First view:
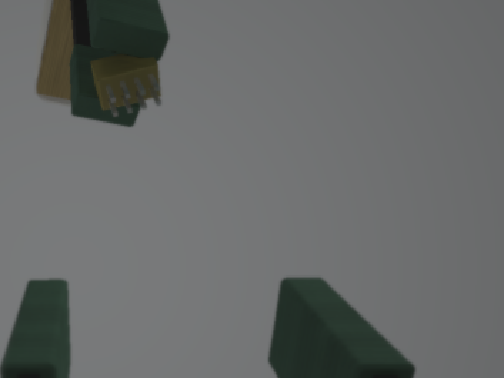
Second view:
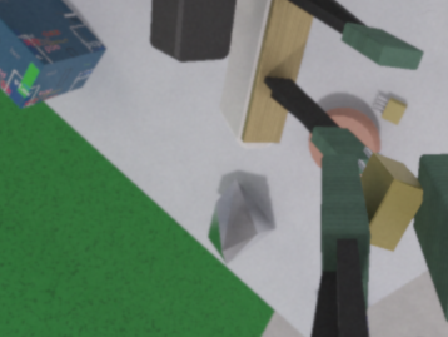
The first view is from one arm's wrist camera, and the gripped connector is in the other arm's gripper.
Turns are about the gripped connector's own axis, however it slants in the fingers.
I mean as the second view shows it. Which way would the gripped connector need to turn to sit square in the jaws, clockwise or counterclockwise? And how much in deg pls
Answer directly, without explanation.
Counterclockwise, 25°
